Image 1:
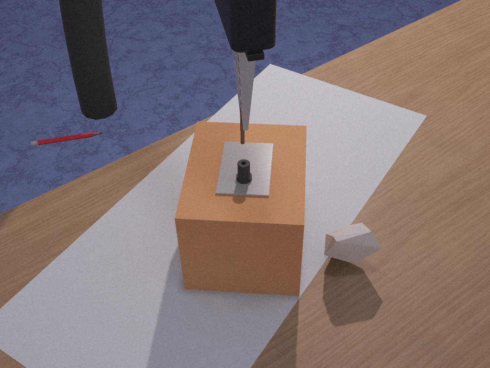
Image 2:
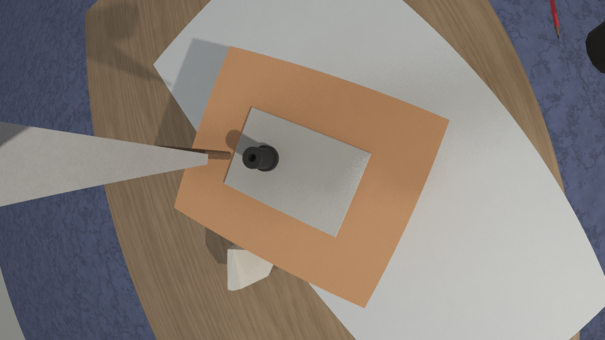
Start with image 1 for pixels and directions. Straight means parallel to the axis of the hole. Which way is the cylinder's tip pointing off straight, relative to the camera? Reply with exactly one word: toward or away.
away
